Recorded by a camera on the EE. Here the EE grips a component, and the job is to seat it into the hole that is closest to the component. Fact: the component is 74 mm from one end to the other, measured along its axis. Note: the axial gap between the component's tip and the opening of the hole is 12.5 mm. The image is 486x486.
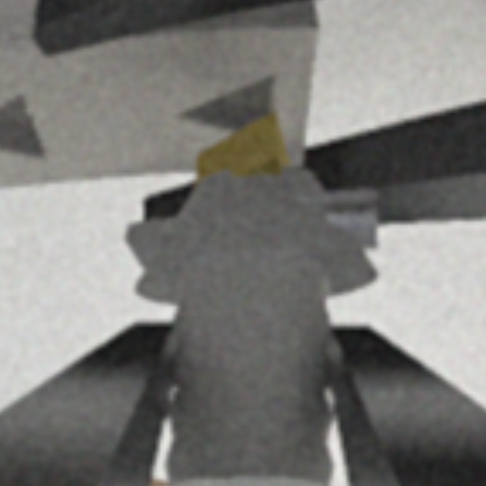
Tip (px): x=255, y=145
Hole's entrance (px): x=240, y=113
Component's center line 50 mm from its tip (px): x=251, y=363
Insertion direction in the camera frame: [-0.07, -0.94, 0.32]
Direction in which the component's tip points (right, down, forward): [0.01, -0.93, 0.38]
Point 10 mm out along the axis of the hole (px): x=243, y=148
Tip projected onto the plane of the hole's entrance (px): x=251, y=100
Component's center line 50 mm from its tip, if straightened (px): x=274, y=368
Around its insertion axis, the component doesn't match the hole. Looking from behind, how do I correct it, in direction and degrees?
Clockwise by 11°
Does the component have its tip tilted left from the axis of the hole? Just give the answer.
No
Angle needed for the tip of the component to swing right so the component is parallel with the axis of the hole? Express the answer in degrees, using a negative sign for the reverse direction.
-5
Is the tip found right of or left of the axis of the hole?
Right
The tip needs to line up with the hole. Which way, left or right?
Left
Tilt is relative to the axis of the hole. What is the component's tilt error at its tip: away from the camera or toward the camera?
The tip is off by 4° away from the camera.
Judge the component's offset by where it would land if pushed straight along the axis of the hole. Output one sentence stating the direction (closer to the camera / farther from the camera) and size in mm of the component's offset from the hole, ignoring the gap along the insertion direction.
The component is 4.4 mm closer to the camera.
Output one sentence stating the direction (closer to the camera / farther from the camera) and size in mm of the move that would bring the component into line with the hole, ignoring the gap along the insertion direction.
Move it 4.4 mm farther from the camera.
